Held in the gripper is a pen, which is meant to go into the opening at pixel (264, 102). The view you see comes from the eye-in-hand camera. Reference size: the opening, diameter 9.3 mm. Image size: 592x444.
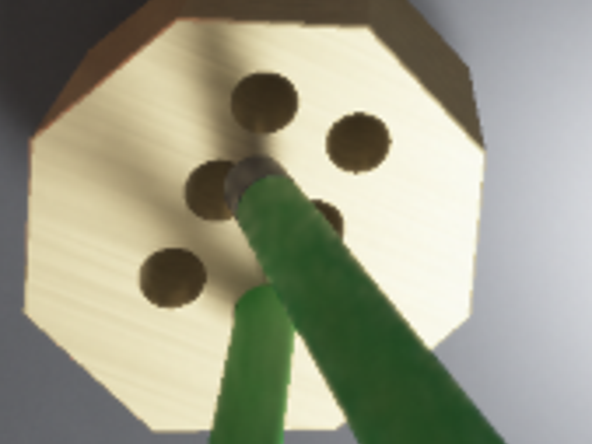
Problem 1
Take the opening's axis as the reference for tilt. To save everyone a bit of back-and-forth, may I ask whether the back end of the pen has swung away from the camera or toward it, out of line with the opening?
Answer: Toward
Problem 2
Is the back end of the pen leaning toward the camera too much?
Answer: Yes
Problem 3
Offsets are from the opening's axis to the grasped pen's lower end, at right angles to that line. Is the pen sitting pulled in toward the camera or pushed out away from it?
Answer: Pushed out away from the camera, 11 mm.
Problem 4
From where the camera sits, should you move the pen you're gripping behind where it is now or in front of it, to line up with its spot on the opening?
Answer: In front
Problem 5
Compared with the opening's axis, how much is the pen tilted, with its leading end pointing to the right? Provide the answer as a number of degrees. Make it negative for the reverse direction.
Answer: -11
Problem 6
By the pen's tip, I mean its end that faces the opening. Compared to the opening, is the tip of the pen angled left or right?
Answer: Left.
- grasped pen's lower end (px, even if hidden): (255, 185)
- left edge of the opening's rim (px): (230, 97)
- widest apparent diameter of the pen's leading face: 52 px
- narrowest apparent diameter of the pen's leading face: 47 px
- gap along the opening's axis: 2 mm
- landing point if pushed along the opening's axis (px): (256, 178)
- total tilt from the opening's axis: 17 deg
